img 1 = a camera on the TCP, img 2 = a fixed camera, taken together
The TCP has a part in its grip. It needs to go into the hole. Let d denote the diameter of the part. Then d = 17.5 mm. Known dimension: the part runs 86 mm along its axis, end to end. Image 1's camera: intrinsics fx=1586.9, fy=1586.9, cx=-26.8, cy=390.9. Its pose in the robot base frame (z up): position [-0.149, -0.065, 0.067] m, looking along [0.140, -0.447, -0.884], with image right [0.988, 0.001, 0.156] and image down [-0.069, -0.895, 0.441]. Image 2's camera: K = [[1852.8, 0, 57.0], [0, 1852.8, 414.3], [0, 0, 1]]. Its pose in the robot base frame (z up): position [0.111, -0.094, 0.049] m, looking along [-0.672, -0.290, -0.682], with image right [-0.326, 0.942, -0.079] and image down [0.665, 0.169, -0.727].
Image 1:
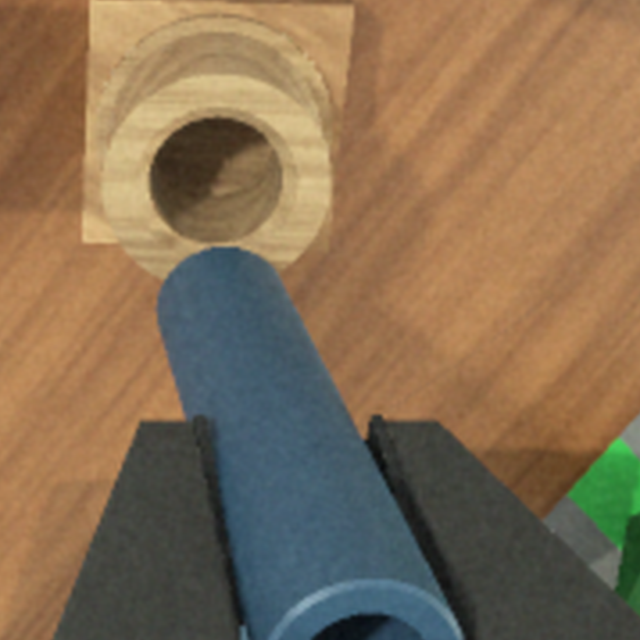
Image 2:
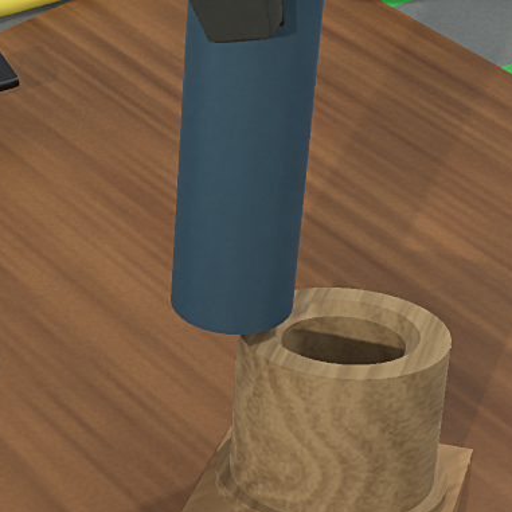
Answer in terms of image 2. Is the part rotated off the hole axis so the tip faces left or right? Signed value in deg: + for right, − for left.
-1
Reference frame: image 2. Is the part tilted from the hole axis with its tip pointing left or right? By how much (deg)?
Left, 1°
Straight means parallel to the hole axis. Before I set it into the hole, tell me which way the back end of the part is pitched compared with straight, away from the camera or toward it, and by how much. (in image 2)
Toward the camera by 7°
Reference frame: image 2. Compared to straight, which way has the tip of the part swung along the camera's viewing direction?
Away from the camera
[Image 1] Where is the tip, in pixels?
(221, 307)
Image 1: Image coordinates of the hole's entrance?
(215, 186)
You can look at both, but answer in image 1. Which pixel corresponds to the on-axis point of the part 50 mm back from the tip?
(288, 478)
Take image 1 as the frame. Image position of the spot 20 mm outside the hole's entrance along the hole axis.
(218, 240)
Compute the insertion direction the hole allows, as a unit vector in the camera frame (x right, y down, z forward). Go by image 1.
[0.12, -0.44, 0.89]
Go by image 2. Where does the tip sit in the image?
(231, 301)
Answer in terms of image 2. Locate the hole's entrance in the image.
(344, 331)
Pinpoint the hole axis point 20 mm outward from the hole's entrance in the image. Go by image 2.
(356, 199)
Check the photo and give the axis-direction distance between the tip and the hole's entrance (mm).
3 mm
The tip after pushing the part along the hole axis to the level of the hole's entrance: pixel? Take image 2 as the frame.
(230, 318)
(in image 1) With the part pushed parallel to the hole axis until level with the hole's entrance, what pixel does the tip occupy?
(220, 299)
